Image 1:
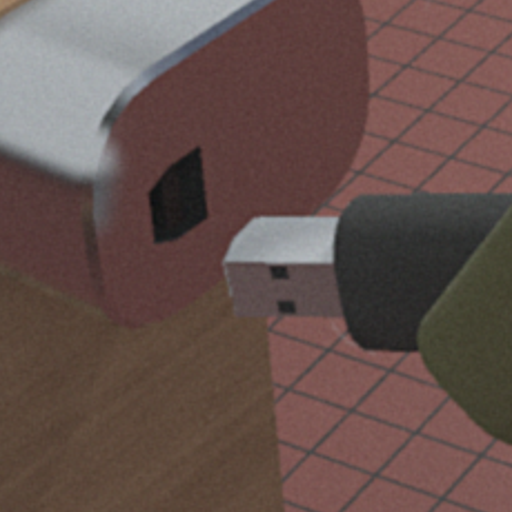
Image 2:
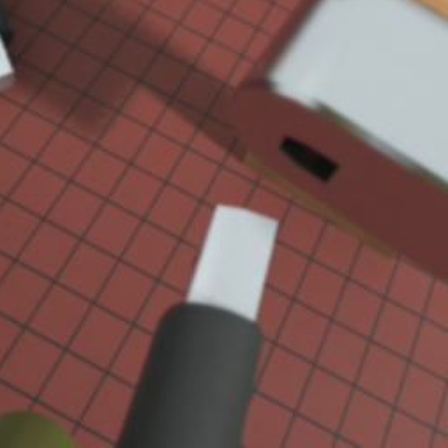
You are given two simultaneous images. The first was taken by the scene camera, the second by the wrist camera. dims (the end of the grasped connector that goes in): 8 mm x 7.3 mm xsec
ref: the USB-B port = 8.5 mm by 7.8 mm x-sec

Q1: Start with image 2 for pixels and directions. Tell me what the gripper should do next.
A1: Tilt the grasped connector's back end 16° to the left and 12° away from the viewer, pivoting on its tip. Roll it 7° anticlockwise, as seen from its back end. Shift the grasped connector 2.9 mm to the right and 2.8 mm toward the viewer. Then guide it straight in.
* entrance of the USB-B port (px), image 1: (178,200)
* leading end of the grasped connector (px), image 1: (244,272)
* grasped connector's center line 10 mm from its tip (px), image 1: (341,273)
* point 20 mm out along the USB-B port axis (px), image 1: (342,266)
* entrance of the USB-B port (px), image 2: (307,158)
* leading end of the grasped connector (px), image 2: (240,221)
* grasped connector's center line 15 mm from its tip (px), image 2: (202,354)
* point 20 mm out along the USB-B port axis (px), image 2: (216,307)
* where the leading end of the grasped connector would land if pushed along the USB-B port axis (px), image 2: (284,152)
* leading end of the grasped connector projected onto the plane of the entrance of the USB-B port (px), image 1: (160,237)
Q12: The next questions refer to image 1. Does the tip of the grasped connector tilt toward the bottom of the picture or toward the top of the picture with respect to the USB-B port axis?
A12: down
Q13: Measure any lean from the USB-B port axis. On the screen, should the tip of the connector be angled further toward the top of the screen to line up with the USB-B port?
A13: Yes
